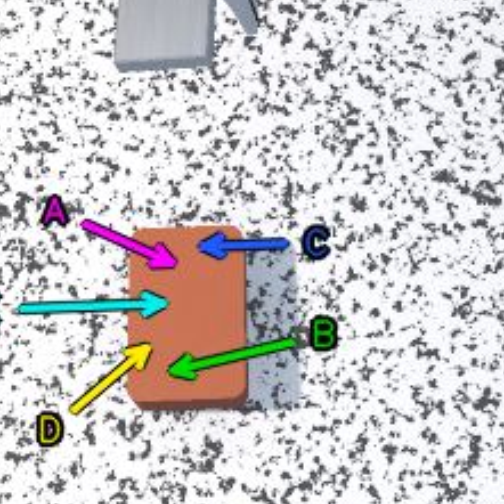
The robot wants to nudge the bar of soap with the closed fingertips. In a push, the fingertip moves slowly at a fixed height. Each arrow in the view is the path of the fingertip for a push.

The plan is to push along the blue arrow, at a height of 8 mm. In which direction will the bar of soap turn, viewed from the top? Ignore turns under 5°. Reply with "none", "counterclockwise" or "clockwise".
counterclockwise
